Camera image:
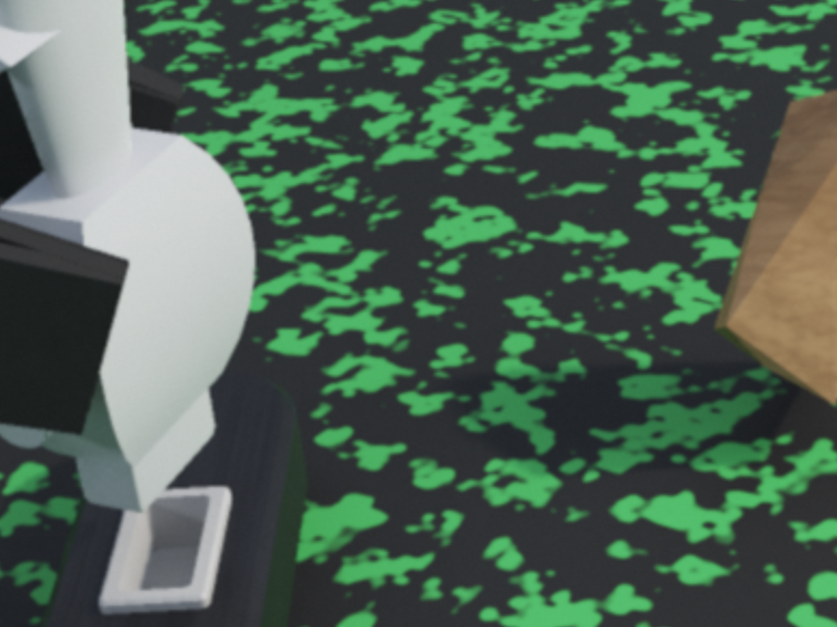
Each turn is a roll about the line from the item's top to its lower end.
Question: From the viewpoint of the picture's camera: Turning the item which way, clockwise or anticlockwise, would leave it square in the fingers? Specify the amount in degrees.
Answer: 21° anticlockwise
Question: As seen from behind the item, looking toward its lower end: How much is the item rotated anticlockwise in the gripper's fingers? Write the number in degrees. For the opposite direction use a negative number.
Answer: -21
